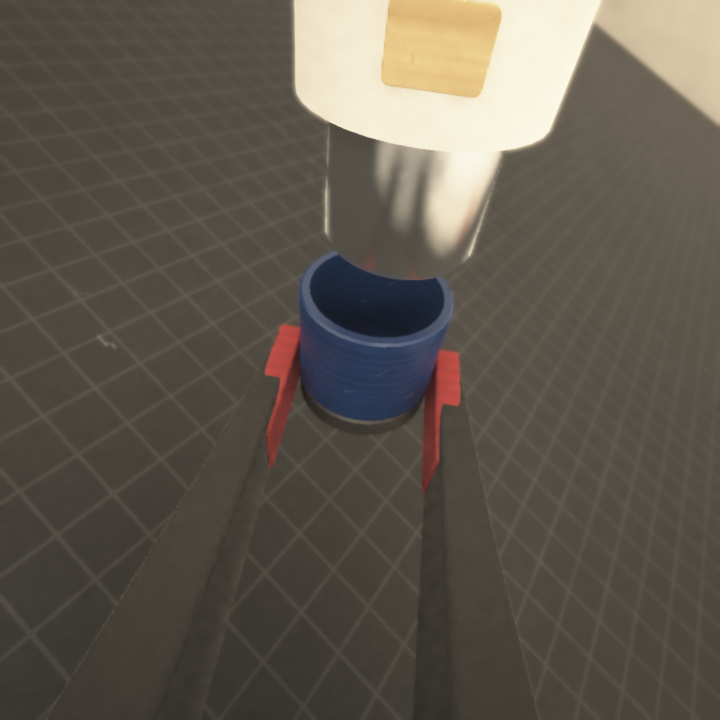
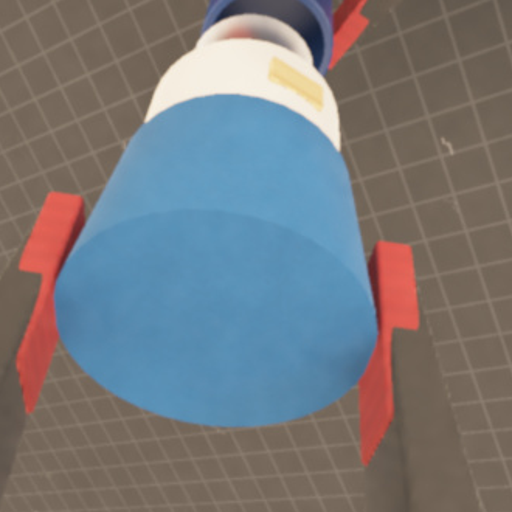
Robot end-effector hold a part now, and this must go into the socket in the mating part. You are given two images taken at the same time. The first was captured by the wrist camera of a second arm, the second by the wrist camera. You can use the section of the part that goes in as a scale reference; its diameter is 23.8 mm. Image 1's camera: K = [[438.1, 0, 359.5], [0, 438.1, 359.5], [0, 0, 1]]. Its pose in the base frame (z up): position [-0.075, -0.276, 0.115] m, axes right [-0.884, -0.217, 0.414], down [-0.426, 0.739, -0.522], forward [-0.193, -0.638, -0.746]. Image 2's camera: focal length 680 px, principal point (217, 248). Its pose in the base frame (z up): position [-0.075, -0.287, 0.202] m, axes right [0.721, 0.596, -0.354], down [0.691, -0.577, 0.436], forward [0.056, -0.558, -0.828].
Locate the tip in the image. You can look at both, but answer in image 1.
(398, 236)
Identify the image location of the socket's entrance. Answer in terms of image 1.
(377, 289)
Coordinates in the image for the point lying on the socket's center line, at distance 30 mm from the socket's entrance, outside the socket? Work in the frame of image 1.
(407, 102)
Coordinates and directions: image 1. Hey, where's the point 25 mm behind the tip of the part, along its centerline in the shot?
(431, 51)
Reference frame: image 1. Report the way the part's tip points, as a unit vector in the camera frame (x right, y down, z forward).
[-0.09, 0.67, 0.74]
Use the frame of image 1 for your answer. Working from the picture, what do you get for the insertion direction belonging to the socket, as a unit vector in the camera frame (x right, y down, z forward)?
[-0.10, 0.66, 0.74]
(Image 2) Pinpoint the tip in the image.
(251, 71)
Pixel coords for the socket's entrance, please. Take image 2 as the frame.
(265, 48)
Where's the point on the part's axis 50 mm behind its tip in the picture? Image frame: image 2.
(226, 242)
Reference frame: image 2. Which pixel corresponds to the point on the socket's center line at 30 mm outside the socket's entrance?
(256, 126)
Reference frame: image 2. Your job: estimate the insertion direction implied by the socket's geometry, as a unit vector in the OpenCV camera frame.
[0.11, -0.67, 0.74]
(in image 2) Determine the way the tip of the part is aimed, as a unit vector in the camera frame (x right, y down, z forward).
[0.11, -0.67, 0.73]
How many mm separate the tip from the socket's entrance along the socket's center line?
10 mm
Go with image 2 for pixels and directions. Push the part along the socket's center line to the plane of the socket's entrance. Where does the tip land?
(255, 47)
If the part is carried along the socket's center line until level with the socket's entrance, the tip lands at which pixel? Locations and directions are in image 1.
(388, 287)
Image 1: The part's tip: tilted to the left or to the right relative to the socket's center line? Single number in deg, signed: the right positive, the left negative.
0.2
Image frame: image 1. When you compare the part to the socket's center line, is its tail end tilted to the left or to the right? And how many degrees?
Left, 0.2°
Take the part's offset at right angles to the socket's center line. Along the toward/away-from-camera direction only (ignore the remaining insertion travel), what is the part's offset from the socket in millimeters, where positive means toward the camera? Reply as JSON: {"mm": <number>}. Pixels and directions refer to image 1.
{"mm": -1}
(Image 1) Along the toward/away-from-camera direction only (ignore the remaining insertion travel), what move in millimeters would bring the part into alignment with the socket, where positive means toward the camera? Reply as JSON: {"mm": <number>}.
{"mm": 1}
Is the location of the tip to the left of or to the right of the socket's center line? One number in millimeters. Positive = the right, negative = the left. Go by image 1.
2
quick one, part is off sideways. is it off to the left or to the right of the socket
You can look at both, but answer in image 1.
to the right
